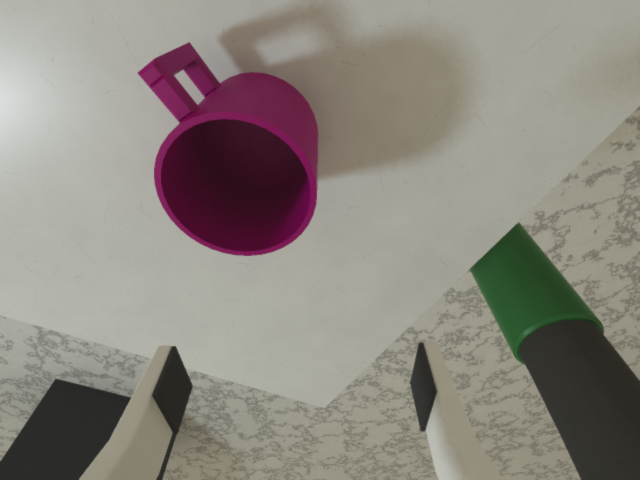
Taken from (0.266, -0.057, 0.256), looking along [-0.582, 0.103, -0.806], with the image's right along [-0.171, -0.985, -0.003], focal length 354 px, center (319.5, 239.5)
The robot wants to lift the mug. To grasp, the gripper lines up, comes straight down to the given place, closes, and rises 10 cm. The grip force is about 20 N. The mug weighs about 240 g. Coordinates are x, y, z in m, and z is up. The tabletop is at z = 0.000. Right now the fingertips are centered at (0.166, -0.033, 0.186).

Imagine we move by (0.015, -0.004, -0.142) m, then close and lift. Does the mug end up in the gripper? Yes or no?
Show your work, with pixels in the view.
Open fingertips: (251, 154) and (371, 151)
Their height above the table: 0.044 m
Way in: clear.
The fingers overlap it by 0.044 m from their tips.
Width at the pads: 0.005 m
Once gripped, the pads press on it about 5° from head-on.
Weight: about 240 g
Center of mass: (246, 148), 0.044 m horizontally from the middle of where it's gripped
The pads can hold that.
Answer: Yes

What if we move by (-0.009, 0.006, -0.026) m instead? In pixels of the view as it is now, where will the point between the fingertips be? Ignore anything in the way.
(292, 323)

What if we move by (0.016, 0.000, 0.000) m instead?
(287, 333)
